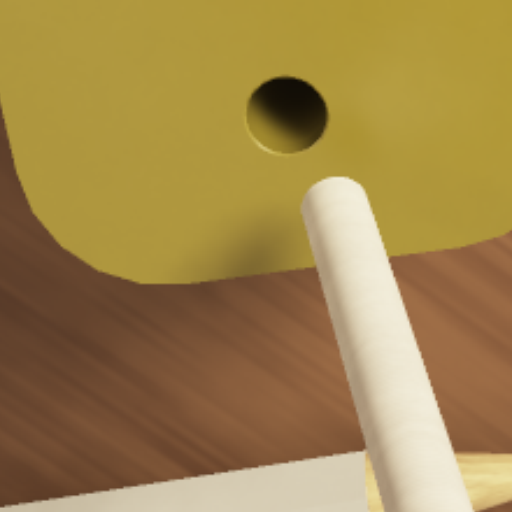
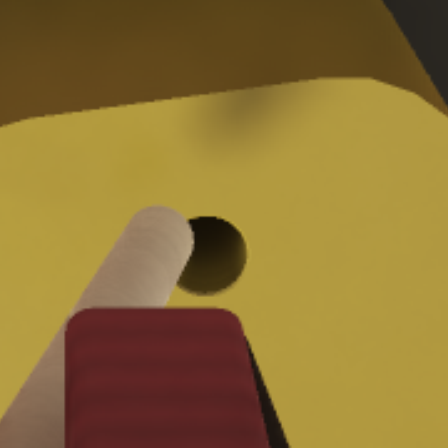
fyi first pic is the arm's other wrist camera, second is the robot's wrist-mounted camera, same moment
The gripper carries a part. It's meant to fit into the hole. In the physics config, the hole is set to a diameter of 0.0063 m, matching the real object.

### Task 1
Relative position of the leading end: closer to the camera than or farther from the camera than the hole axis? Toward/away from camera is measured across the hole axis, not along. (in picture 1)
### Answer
farther
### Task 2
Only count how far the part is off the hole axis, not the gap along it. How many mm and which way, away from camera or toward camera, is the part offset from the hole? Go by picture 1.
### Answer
3 mm away from the camera.
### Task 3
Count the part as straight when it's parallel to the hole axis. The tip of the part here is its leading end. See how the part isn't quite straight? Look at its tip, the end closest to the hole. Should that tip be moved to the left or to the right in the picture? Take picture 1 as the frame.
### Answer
Right
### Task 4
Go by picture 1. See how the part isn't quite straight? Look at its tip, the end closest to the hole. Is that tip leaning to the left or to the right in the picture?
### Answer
Left
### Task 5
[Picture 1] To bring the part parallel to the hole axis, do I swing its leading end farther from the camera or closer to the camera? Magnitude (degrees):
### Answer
farther, 5 deg
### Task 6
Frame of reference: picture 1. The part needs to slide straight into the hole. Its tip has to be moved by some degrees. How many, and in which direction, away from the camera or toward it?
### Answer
5 degrees, away from the camera.
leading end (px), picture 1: [334, 206]
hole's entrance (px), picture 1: [286, 116]
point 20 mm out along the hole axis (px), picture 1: [256, 216]
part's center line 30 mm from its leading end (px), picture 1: [410, 453]
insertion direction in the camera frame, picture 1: [0.00, -0.29, 0.96]
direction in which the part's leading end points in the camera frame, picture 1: [-0.22, -0.42, 0.88]
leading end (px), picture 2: [159, 239]
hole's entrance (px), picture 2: [206, 255]
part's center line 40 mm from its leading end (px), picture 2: [46, 434]
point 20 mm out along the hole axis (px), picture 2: [235, 382]
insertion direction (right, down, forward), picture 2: [0.00, -0.19, 0.98]
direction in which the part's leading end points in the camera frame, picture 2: [0.22, -0.04, 0.97]
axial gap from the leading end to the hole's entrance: 7 mm
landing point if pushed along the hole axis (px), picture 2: [152, 200]
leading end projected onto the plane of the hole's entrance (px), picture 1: [341, 170]
